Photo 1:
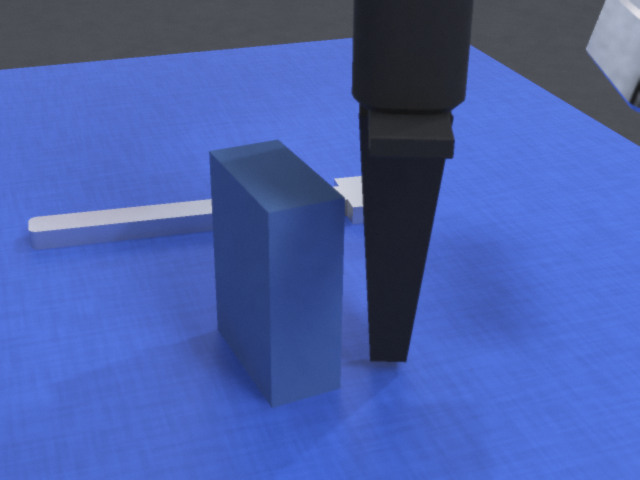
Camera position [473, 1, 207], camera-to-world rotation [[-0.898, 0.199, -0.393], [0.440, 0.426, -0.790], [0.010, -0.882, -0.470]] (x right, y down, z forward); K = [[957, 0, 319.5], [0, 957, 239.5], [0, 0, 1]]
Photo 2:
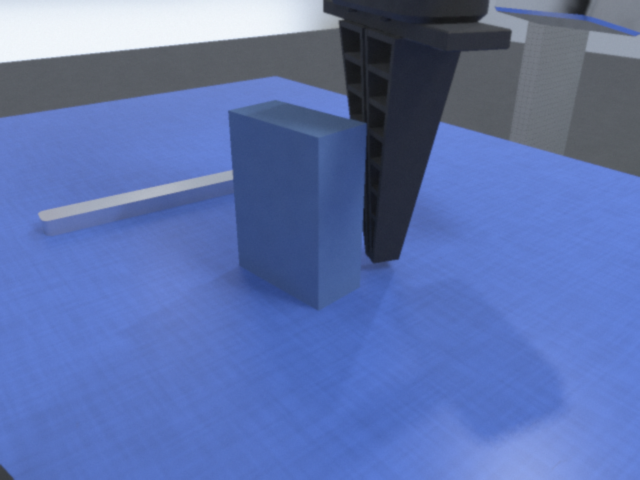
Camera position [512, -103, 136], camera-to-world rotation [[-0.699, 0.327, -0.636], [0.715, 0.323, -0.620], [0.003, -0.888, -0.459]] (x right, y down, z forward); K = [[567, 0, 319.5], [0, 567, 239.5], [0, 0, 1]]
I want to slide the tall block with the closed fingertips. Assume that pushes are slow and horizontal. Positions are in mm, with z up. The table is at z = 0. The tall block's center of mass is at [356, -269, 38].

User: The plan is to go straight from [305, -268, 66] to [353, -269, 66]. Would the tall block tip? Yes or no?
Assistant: Yes
